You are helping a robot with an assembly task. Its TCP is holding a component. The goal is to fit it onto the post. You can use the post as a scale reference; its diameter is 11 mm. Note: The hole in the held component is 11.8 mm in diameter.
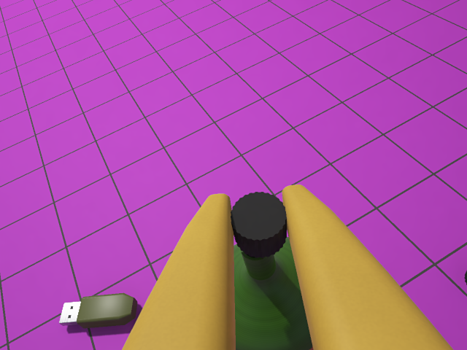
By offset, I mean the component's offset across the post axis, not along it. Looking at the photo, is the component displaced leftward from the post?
No
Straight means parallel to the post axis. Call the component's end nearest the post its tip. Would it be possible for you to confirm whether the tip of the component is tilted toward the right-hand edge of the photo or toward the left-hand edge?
It is tilted toward the left-hand edge.
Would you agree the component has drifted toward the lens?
Yes
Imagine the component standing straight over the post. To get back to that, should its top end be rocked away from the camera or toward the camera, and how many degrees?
Away from the camera, 4 degrees.
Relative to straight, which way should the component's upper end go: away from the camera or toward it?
Its upper end should go away from the camera.
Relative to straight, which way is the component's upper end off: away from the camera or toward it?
Its upper end is off toward the camera.
